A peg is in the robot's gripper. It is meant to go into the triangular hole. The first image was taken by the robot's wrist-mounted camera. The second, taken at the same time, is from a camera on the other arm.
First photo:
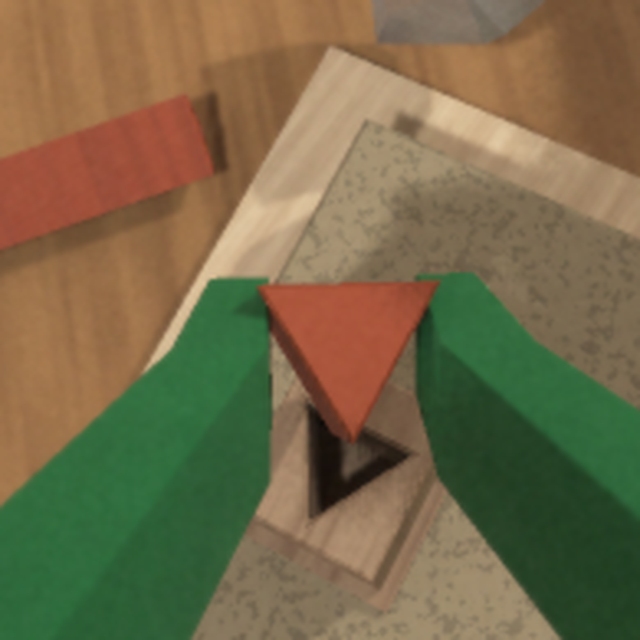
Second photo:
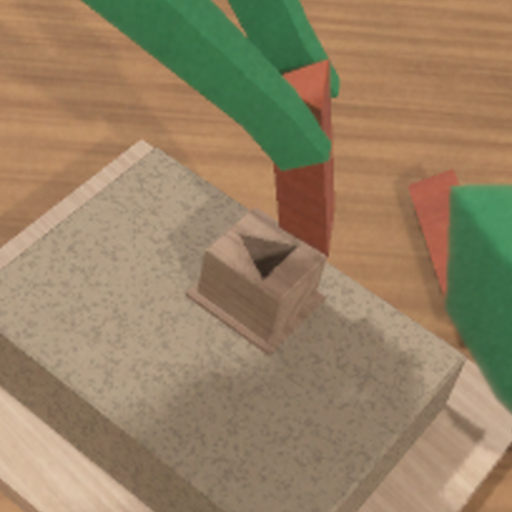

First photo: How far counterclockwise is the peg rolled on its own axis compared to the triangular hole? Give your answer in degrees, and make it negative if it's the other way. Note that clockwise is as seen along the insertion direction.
29

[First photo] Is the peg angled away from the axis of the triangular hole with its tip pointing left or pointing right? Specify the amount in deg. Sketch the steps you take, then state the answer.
Tip at (329, 361)
50 mm back along its center line: (348, 338)
If it were straight, that would be at (271, 215)
The difference has a component of 75.0 px right
At about 12.4 px/mm, that's 75.0 / 12.4 = 6.0 mm
Its top leans asin(6.0 / 50) = 7° that way, so its tip points left
Final answer: 7 deg left

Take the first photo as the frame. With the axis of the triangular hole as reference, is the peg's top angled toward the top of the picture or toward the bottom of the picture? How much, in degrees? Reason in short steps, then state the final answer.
Tip at (329, 361)
50 mm back along its center line: (348, 338)
If it were straight, that would be at (271, 215)
The difference has a component of 120.2 px toward the bottom of the picture
At about 11.89 px/mm, that's 120.2 / 11.89 = 10.1 mm
Its top leans asin(10.1 / 50) = 12° that way, so its tip points toward the top of the picture
Final answer: 12 deg down

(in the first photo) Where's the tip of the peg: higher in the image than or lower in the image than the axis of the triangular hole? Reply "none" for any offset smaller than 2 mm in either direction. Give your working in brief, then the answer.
Tip at (329, 361), triangular hole at (341, 457)
Gap along the axis ≈ 10.3 mm
Pushed straight in, it lands at (337, 380)
Its miss has a component of 77.1 px toward the top of the picture
Scale that way ≈ 8.02 px/mm
Offset = 77.1 / 8.02 = 9.6 mm
Final answer: Higher
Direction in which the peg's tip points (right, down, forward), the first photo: [0.00, 0.14, 0.99]
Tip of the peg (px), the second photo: (314, 231)
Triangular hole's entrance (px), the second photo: (267, 251)
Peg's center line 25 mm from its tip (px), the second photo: (310, 165)
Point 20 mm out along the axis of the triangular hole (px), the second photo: (280, 196)
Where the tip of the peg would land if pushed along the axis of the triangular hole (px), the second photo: (306, 259)

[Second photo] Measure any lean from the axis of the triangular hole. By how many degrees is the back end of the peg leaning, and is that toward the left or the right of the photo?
11°, toward the left.

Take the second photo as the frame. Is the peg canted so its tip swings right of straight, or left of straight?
Right
